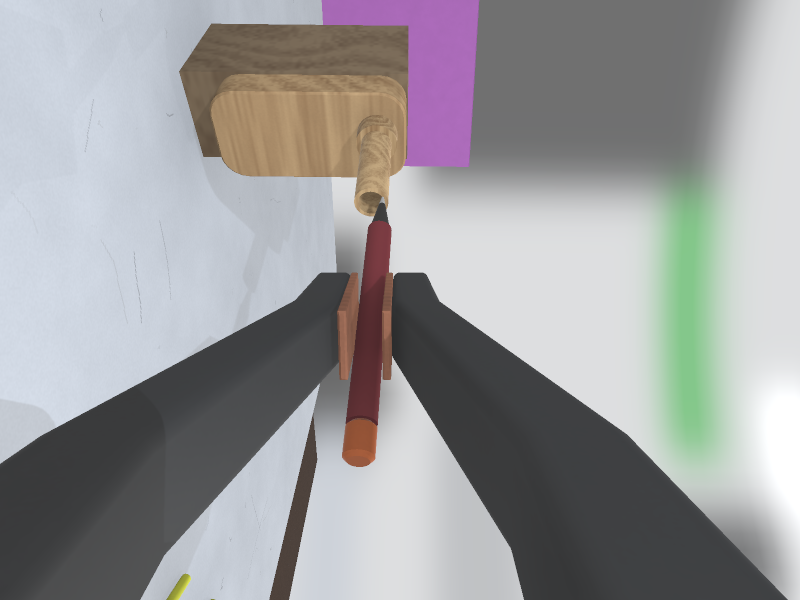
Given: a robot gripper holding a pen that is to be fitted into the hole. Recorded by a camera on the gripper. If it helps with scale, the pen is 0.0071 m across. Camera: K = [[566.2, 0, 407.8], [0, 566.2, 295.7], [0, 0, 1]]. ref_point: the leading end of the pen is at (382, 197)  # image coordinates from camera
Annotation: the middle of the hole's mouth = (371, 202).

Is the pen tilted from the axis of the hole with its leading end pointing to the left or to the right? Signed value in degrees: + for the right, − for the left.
1
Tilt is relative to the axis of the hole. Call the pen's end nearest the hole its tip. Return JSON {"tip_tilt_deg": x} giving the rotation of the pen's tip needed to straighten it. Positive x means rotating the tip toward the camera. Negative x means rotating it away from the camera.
{"tip_tilt_deg": -3}
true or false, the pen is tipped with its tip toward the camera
true
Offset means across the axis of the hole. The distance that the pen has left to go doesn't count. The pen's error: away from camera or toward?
Toward the camera.
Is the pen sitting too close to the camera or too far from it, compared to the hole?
Too close
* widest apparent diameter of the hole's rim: 27 px
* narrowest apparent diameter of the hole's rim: 22 px
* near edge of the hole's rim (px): (371, 191)
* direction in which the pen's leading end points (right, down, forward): [0.03, -0.74, 0.67]
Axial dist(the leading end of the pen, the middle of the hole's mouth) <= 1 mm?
yes
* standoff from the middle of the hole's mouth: 0.2 mm
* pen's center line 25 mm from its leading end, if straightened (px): (379, 249)
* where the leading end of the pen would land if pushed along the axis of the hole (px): (382, 197)
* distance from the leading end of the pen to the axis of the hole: 4.3 mm
